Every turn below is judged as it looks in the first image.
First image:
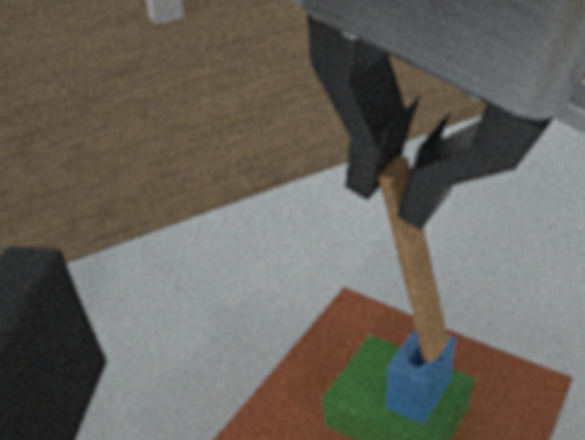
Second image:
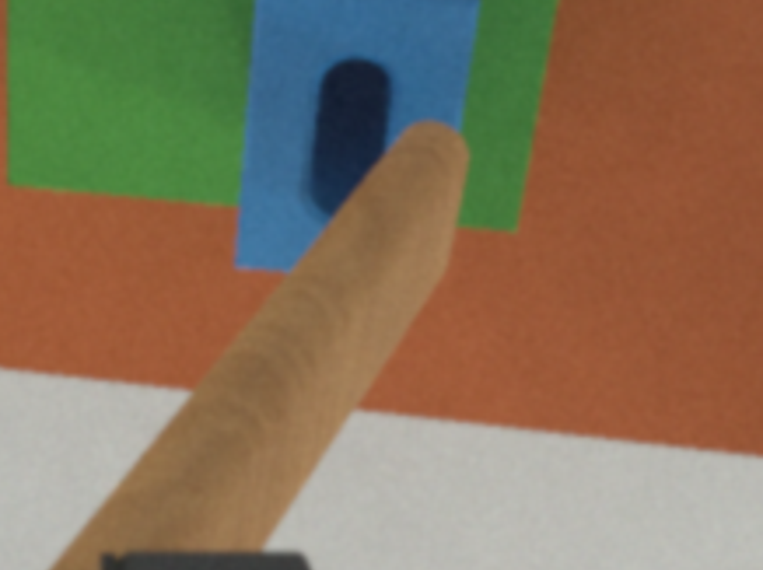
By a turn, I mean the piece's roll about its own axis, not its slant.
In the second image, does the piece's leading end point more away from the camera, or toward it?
Away
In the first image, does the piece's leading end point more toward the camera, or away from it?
Away
